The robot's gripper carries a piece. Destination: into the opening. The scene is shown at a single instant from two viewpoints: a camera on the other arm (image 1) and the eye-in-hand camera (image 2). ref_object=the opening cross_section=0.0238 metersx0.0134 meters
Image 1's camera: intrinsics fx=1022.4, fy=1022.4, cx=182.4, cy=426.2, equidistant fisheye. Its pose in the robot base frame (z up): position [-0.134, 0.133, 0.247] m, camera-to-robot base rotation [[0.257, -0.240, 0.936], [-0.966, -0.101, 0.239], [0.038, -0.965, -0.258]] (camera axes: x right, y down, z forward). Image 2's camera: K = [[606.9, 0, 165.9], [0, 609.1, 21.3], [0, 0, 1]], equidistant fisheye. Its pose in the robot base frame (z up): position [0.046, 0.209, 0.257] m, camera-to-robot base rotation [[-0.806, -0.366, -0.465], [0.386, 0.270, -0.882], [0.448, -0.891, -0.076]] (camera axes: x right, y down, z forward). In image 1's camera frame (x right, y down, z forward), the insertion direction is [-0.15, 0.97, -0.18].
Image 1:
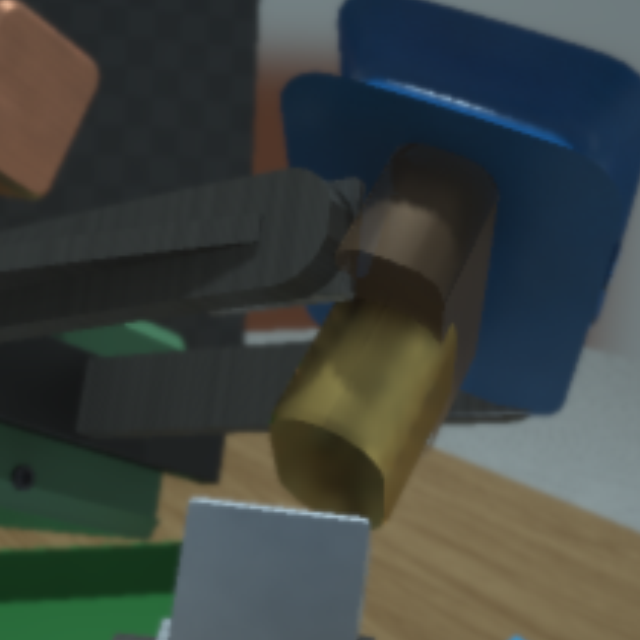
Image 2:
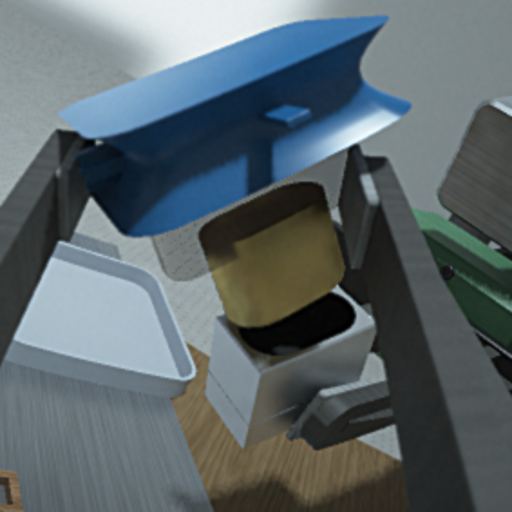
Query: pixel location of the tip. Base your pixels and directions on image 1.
(327, 478)
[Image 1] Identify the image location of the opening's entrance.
(291, 524)
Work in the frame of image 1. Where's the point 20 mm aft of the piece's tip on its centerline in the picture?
(407, 326)
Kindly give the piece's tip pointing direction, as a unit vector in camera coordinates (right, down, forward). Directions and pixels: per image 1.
[-0.49, 0.81, -0.33]
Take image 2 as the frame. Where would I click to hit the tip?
(286, 293)
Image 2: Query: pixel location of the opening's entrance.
(298, 320)
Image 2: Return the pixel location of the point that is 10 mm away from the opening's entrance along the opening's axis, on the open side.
(308, 279)
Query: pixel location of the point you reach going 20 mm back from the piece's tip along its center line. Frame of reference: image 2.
(257, 197)
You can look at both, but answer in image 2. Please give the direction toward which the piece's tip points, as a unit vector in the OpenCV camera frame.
[0.31, 0.95, 0.07]
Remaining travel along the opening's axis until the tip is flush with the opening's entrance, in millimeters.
5.3 mm
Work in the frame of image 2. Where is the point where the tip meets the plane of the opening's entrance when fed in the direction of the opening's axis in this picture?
(282, 314)
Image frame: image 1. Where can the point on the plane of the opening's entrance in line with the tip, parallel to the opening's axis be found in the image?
(321, 530)
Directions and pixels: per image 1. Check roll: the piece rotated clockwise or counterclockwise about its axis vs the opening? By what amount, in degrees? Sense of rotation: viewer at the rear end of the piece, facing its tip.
4 deg clockwise
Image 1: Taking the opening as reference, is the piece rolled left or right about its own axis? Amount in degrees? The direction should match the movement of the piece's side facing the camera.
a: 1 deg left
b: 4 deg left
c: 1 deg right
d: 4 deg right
b
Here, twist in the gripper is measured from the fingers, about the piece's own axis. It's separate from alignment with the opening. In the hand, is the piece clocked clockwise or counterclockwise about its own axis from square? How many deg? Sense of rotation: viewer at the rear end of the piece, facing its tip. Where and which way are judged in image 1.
26 deg counterclockwise
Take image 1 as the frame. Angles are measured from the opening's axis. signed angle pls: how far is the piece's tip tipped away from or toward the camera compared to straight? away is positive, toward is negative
-13°
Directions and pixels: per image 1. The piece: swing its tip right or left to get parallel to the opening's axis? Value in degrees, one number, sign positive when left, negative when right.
-20
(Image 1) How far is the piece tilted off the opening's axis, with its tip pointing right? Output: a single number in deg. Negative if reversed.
-20
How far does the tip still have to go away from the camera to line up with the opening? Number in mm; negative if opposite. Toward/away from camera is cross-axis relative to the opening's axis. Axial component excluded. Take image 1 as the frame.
-1.5
